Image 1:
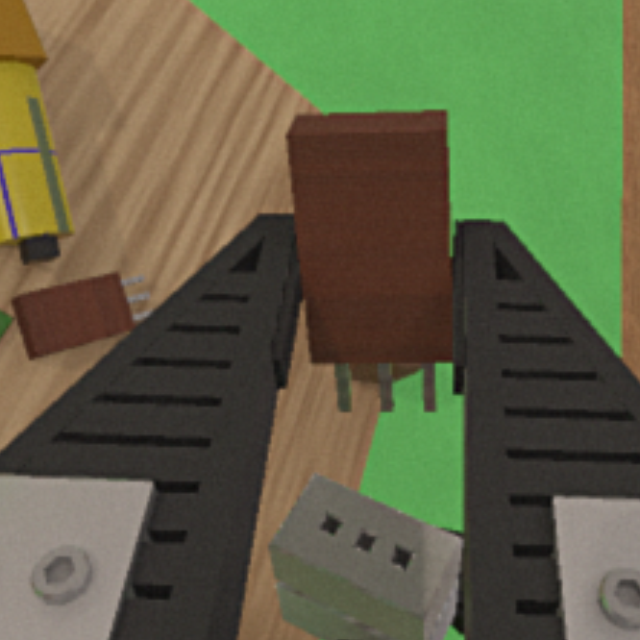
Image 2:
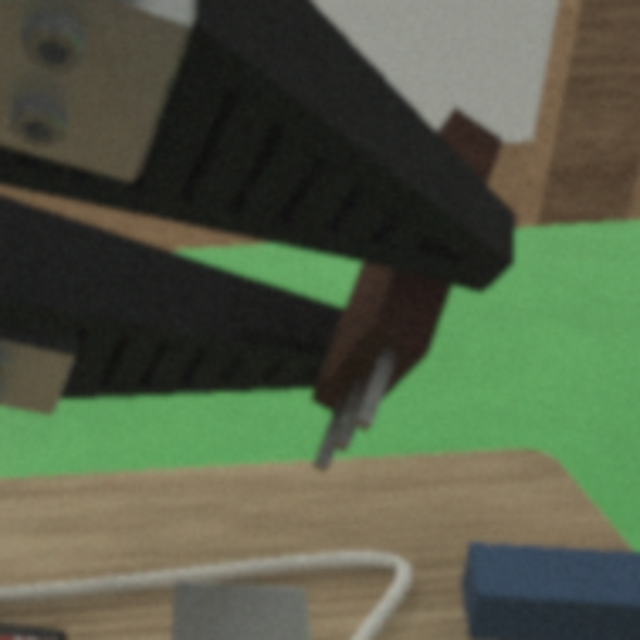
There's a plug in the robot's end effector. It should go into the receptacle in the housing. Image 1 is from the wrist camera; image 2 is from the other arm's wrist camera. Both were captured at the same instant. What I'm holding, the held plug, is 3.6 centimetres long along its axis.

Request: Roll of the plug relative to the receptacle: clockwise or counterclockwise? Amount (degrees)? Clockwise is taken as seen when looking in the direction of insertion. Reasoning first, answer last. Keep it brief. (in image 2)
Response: Across its leading end, its midline runs from [334, 443] to [346, 450]
Matched to the receptacle, that would run from [333, 444] to [347, 448]
So it's rolled about 24° counterclockwise
Answer: 24° counterclockwise

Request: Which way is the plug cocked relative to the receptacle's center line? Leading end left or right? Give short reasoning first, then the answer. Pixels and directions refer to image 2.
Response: Leading end at [340, 446]
20 mm back along its center line: [397, 289]
If it were straight, that would be at [351, 260]
The difference has a component of 49.7 px right
At about 9.53 px/mm, that's 49.7 / 9.53 = 5.2 mm
Its rear end leans asin(5.2 / 20) = 15° that way, so its leading end points left
Answer: Left

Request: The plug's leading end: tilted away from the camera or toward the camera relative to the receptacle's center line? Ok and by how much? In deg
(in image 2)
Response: 10° toward

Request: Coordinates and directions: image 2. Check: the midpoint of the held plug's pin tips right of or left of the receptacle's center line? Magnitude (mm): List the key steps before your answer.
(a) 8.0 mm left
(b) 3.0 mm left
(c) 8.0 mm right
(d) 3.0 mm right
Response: Leading end at [340, 446], receptacle at [250, 612]
Gap along the axis ≈ 17.8 mm
Pushed straight in, it lands at [330, 618]
Its miss has a component of 79.6 px right
Scale that way ≈ 10.0 px/mm
Offset = 79.6 / 10.0 = 8.0 mm
Answer: c
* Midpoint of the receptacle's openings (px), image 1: [365, 540]
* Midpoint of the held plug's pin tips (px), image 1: [387, 408]
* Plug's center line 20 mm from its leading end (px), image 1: [377, 259]
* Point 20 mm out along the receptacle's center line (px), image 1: [361, 451]
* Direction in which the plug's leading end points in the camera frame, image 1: [0.05, 0.91, 0.41]
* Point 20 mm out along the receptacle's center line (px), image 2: [263, 419]
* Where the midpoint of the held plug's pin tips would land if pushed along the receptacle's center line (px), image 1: [388, 488]

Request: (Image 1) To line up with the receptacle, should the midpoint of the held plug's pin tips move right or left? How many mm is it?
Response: 3.2 mm left
